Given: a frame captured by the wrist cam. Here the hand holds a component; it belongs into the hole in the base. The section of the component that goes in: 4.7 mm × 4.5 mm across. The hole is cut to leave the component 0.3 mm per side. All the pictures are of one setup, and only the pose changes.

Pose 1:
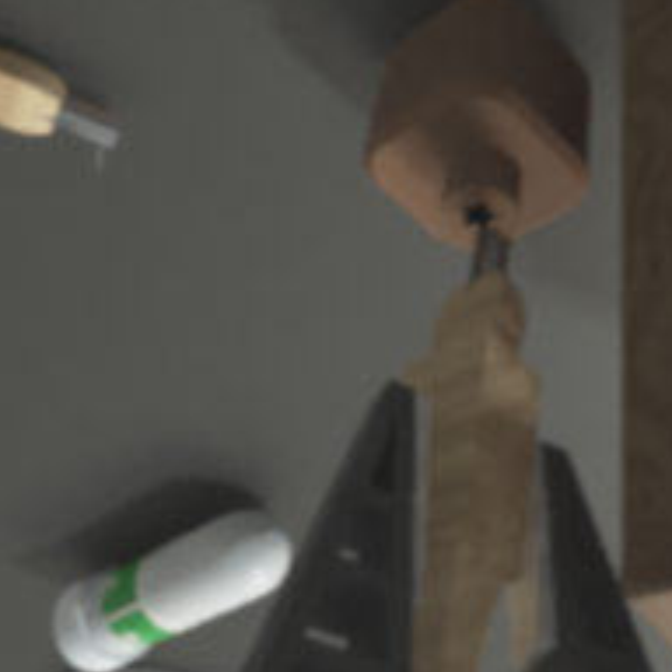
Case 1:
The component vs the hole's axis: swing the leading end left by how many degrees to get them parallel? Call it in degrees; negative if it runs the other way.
2
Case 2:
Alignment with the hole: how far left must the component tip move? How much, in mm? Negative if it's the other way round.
2.2
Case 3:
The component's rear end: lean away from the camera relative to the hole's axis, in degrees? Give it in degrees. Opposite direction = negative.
-2
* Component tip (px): (492, 236)
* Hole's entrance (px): (478, 215)
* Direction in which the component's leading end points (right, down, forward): [0.11, -0.71, 0.69]

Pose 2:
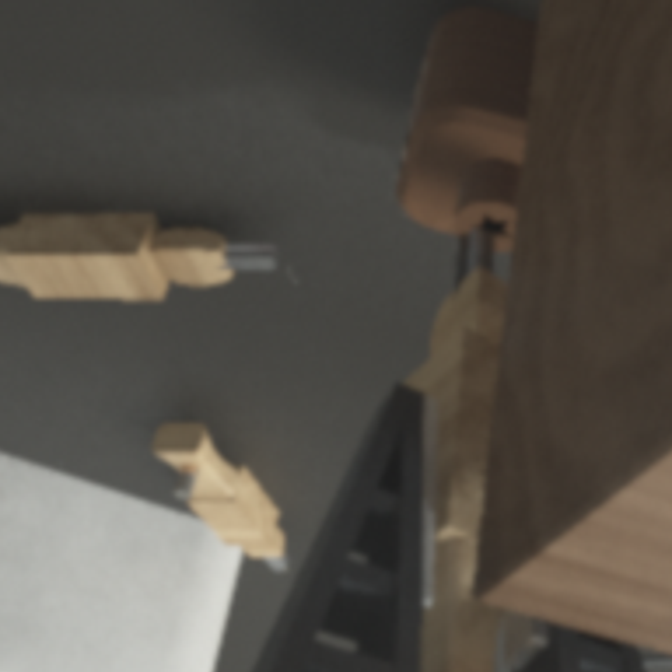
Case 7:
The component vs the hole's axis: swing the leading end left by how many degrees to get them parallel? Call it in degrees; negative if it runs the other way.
-3
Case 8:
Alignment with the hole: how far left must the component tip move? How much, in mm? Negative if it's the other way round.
-1.8
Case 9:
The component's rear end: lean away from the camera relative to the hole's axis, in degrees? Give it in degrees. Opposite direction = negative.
-8
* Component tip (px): (477, 237)
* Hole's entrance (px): (492, 228)
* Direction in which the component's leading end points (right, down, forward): [0.05, -0.71, 0.70]

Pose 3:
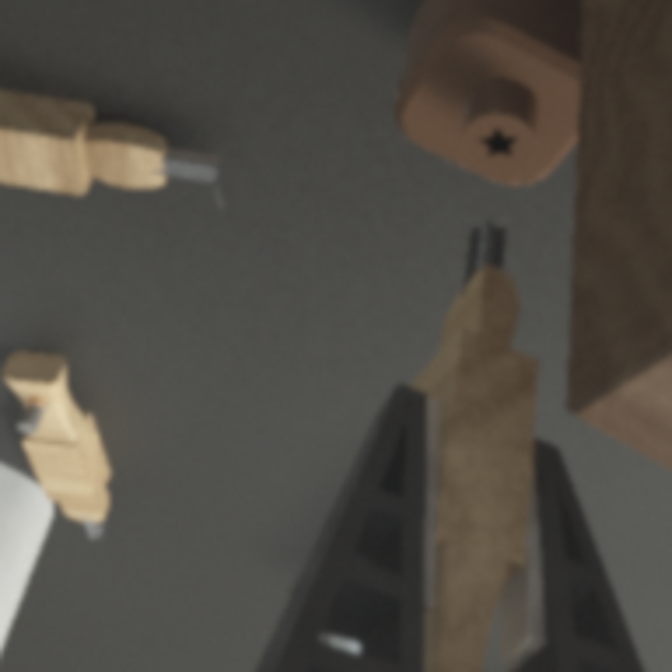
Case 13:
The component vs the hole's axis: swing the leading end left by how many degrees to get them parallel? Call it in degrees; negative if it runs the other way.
0
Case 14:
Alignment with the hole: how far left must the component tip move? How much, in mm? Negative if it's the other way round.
0.1
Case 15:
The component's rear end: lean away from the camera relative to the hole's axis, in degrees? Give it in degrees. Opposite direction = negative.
0
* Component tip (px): (489, 231)
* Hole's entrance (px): (498, 143)
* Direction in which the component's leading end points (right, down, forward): [0.09, -0.74, 0.67]

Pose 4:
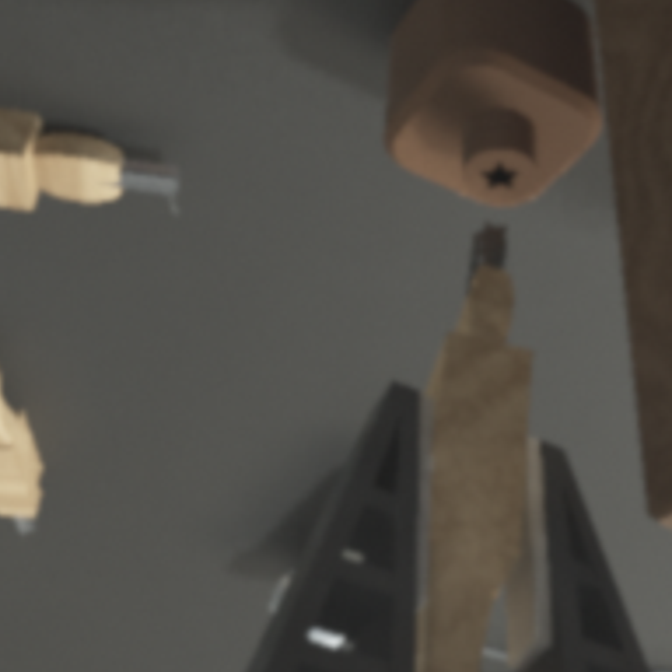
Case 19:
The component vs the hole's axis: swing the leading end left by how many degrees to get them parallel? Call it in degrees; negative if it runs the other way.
5
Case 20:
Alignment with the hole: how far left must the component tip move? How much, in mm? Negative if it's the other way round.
-1.2
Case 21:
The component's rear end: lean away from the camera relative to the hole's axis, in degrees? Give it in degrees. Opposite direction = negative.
-4
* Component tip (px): (492, 233)
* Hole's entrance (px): (500, 177)
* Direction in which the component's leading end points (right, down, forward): [0.09, -0.74, 0.67]

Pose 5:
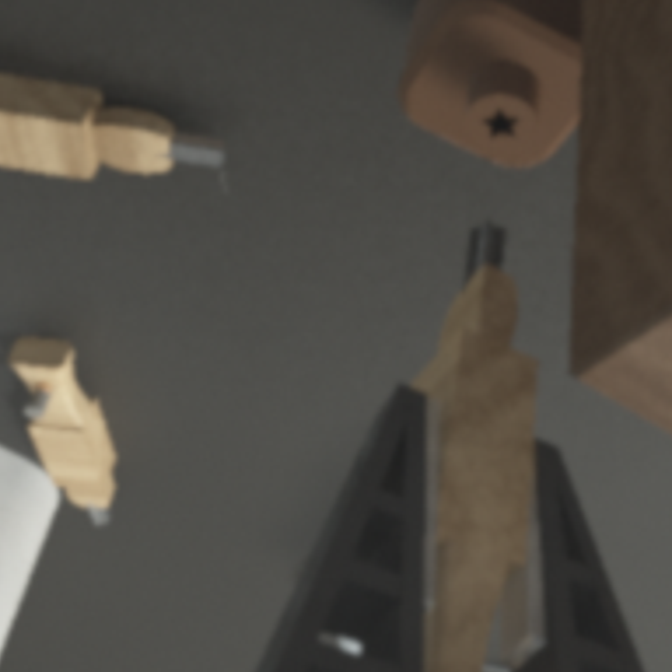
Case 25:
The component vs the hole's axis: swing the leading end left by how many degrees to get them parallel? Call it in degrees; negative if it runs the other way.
0
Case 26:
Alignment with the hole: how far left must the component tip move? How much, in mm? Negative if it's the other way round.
0.0
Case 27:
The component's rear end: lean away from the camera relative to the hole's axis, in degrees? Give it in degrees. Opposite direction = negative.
0
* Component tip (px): (489, 231)
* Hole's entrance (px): (501, 124)
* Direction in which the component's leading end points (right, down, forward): [0.09, -0.74, 0.67]

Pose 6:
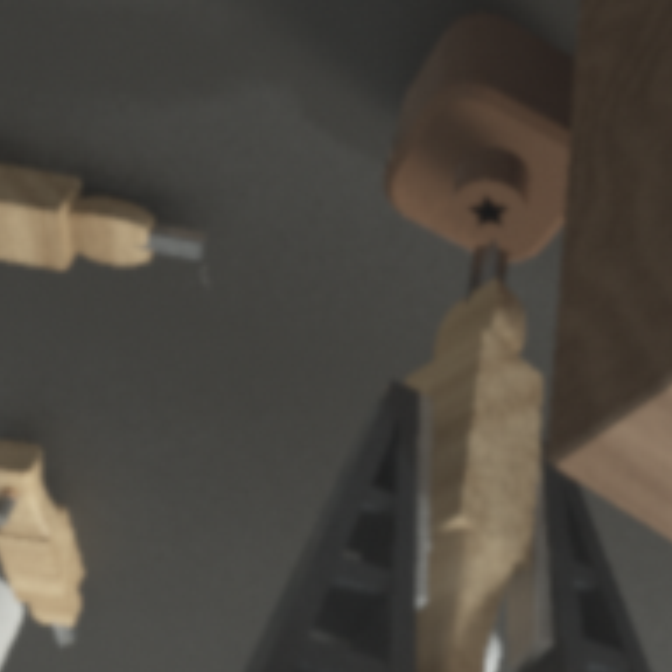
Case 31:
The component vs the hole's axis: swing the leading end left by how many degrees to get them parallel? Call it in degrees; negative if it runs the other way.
-1
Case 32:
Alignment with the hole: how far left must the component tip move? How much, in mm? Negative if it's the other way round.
1.1
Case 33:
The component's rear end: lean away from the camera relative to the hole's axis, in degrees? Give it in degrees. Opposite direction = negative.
0
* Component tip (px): (490, 251)
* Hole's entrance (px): (488, 212)
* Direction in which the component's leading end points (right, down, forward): [0.10, -0.66, 0.74]

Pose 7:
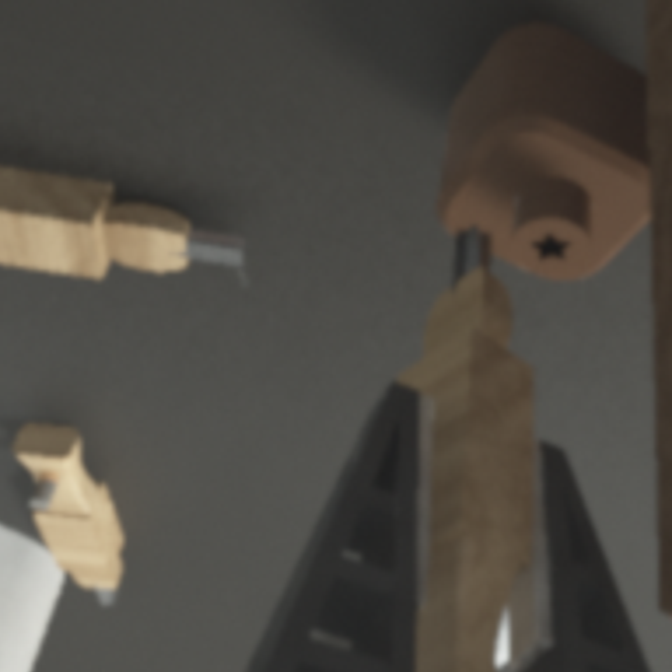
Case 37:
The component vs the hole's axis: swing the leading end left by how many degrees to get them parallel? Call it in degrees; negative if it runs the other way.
-3
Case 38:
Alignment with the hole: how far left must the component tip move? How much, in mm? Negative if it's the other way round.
-10.3
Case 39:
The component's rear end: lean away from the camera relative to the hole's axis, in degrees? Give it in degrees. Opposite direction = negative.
-2
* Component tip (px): (473, 235)
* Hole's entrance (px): (551, 247)
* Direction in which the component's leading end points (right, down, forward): [0.04, -0.72, 0.70]

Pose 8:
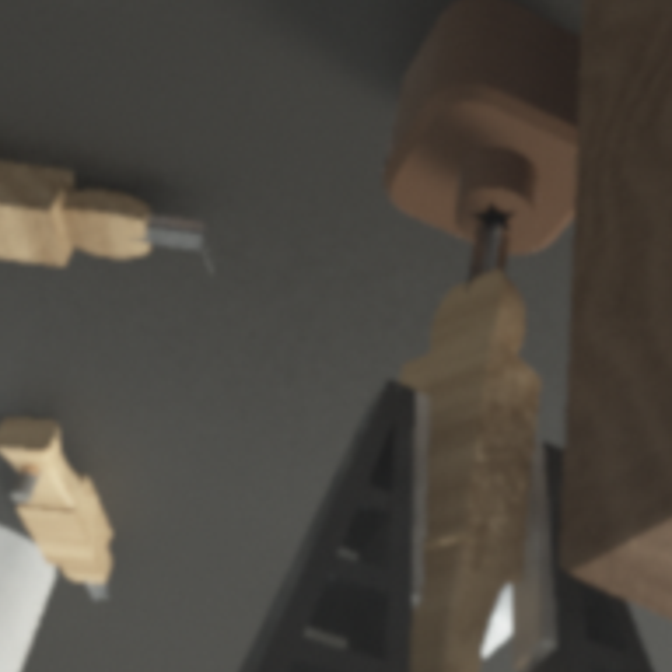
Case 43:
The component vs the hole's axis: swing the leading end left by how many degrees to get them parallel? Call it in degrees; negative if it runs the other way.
1
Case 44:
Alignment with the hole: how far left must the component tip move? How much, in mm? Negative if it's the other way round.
-0.2
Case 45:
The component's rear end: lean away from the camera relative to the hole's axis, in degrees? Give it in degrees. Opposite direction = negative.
-1
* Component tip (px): (491, 234)
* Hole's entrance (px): (494, 218)
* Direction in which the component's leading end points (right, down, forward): [0.11, -0.72, 0.68]
